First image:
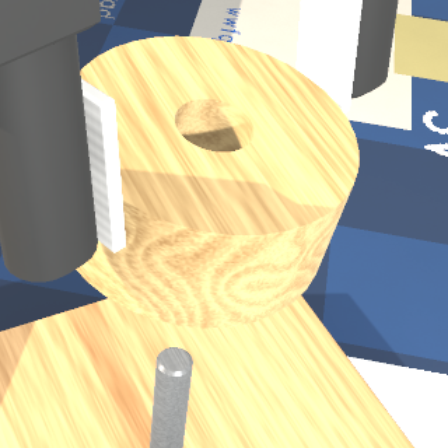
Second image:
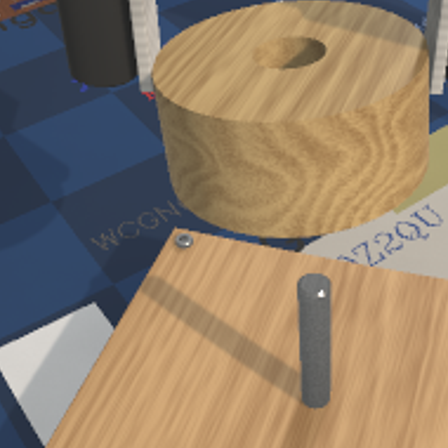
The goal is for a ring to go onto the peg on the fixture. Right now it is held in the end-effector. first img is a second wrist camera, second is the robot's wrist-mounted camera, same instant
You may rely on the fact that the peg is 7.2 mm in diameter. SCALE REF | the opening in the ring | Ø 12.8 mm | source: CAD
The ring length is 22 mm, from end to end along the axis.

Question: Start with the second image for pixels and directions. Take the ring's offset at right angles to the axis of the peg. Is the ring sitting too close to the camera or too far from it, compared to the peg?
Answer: Too close

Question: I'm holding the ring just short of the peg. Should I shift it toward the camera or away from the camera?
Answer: I should shift it away from the camera.

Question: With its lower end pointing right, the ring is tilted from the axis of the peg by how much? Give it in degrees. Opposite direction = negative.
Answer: +3

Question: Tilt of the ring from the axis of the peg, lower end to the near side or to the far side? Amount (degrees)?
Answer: Near side, 6°
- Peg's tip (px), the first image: (174, 359)
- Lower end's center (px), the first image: (190, 218)
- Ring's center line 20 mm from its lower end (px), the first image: (212, 132)
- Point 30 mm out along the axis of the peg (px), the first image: (185, 251)
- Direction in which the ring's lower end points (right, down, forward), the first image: [-0.19, 0.71, 0.67]
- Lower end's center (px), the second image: (299, 159)
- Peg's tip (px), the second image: (314, 283)
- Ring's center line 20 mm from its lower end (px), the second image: (290, 60)
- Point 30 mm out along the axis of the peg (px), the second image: (311, 174)
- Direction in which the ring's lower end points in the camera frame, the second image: [0.09, 0.88, 0.47]
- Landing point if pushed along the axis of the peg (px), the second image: (303, 289)
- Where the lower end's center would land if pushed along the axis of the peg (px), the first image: (177, 348)

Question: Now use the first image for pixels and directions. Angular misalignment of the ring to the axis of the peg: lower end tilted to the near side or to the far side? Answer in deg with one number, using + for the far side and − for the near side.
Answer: +2
